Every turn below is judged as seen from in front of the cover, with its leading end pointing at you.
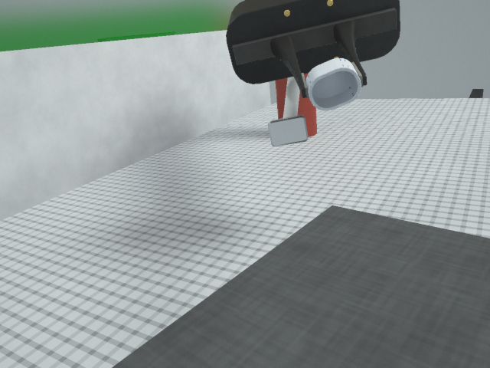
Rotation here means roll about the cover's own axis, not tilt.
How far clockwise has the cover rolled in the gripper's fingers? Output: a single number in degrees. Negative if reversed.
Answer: -12
